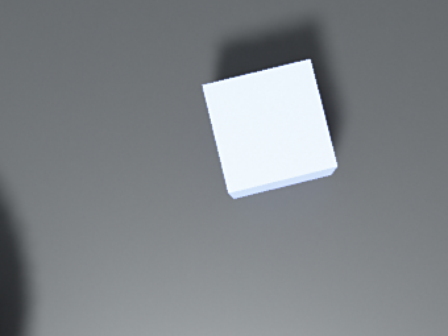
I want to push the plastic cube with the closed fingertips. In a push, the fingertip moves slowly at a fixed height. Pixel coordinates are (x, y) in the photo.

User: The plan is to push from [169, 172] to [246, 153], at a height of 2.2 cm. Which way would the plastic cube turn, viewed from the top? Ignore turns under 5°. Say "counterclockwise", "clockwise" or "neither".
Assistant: counterclockwise
